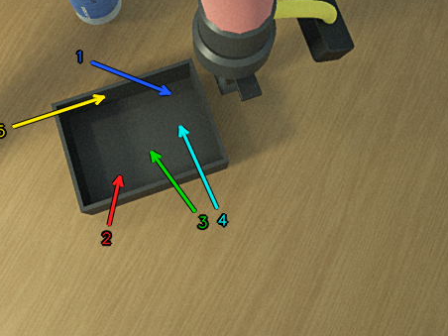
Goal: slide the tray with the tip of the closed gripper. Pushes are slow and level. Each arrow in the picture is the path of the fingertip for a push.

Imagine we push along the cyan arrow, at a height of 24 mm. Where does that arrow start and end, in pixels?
From (216, 207) to (180, 127)

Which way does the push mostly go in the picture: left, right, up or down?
up

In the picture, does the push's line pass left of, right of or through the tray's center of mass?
Right of it

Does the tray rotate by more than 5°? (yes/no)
yes
